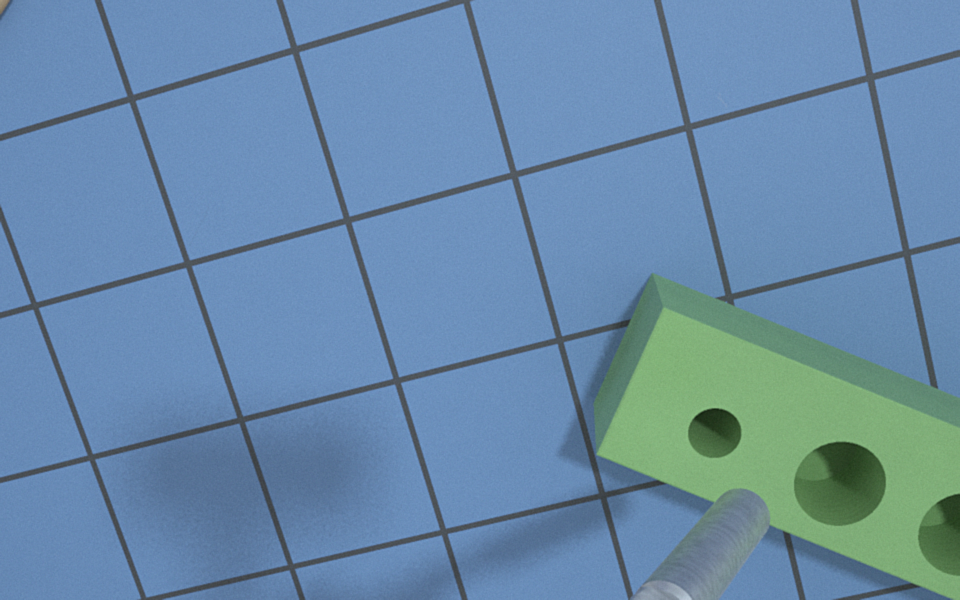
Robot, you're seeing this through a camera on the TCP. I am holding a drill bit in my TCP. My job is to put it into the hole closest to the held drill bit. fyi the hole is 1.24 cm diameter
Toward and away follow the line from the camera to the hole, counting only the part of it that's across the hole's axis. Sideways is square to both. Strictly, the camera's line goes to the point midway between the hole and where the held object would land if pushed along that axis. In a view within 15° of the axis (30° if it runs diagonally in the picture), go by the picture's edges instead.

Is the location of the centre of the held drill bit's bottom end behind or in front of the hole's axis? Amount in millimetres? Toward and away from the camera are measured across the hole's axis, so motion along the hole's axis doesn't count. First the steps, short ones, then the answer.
Leading end at (743, 513), hole at (714, 433)
Gap along the axis ≈ 45.3 mm
Pushed straight in, it lands at (715, 433)
Its miss has a component of 0.3 px away from the viewer
Scale that way ≈ 4.06 px/mm
Offset = 0.3 / 4.06 = 0.1 mm
Answer: behind, 0.1 mm
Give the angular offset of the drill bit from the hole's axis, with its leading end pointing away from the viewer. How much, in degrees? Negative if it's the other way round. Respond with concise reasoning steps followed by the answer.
Leading end at (743, 513)
30 mm back along its center line: (699, 569)
If it were straight, that would be at (769, 586)
The difference has a component of 30.3 px toward the viewer
At about 5.45 px/mm, that's 30.3 / 5.45 = 5.6 mm
Its tail end leans asin(5.6 / 30) = 11° that way, so its leading end points away from the viewer
Answer: 11
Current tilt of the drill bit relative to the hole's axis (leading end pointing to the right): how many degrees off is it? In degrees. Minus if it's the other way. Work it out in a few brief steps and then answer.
Leading end at (743, 513)
30 mm back along its center line: (699, 569)
If it were straight, that would be at (769, 586)
The difference has a component of 60.5 px to the left
At about 5.94 px/mm, that's 60.5 / 5.94 = 10.2 mm
Its tail end leans asin(10.2 / 30) = 20° that way, so its leading end points to the right
Answer: 20
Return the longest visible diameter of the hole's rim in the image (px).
54 px
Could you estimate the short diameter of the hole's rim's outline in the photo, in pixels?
50 px
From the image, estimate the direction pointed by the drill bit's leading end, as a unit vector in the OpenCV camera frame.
[0.46, -0.15, 0.88]
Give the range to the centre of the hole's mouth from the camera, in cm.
27.1 cm
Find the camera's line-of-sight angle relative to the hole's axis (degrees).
21°
